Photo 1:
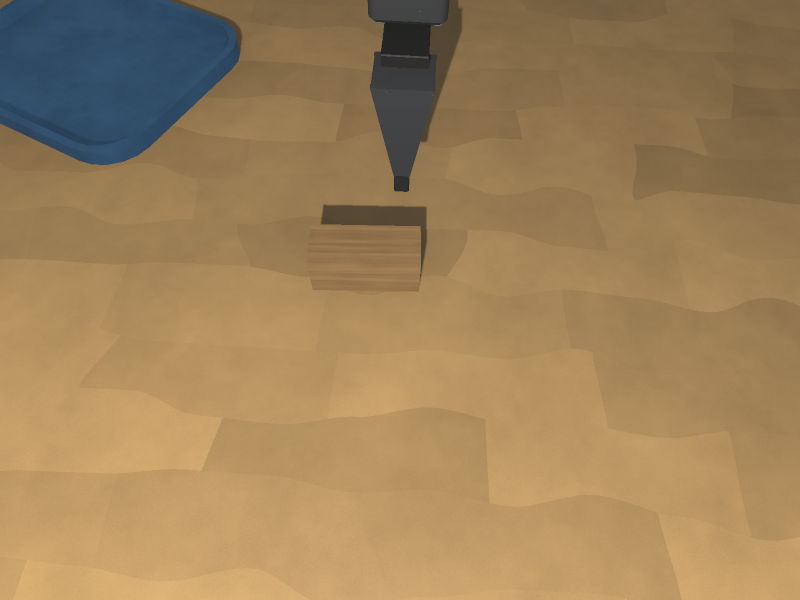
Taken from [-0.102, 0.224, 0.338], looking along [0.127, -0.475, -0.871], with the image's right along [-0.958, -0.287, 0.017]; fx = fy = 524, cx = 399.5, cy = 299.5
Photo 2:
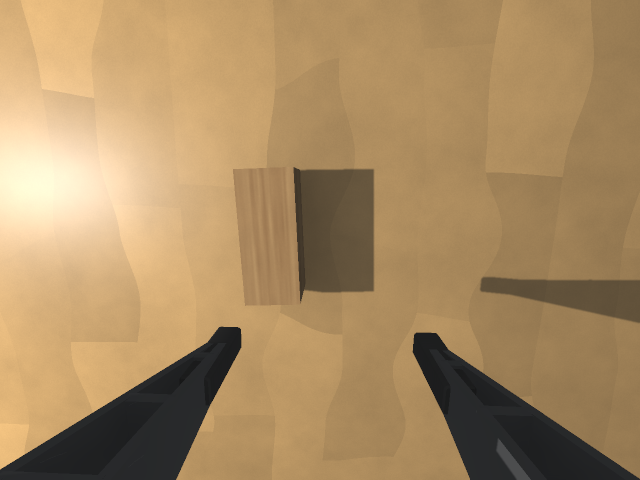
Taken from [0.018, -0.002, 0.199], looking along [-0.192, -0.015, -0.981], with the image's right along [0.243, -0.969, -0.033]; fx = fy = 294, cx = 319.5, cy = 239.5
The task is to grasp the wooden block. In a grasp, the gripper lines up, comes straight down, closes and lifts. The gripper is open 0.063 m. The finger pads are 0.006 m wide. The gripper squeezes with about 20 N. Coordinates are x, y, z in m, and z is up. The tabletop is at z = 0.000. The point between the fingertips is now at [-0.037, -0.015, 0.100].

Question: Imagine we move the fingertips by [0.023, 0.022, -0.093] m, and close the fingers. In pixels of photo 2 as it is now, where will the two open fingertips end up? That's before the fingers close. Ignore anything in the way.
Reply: [257, 226] and [352, 228]

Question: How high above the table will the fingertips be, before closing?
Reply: 0.007 m

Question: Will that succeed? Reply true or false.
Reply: false

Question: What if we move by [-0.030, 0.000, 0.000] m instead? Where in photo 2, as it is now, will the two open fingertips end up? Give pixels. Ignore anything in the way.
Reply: [226, 406] and [389, 412]

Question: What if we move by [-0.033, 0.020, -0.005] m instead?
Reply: [182, 392] and [336, 398]

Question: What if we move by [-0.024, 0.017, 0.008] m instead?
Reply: [176, 397] and [351, 403]
